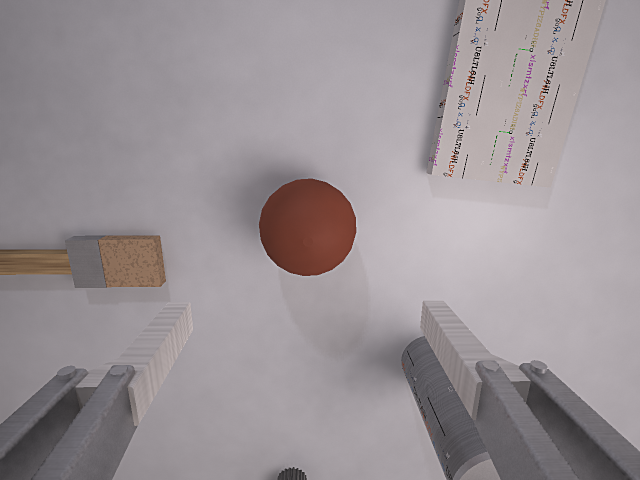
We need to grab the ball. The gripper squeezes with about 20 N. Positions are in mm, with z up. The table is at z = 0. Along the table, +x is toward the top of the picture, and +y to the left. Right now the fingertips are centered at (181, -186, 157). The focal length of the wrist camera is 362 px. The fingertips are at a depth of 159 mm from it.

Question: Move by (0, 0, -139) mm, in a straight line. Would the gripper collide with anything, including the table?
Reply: No.

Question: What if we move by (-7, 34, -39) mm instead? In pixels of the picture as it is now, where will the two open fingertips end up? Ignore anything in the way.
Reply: (151, 293) and (337, 292)

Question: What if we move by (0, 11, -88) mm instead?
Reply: (215, 251) and (365, 251)

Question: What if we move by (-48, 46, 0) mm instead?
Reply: (103, 409) and (317, 406)

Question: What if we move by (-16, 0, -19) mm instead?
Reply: (207, 326) and (408, 325)
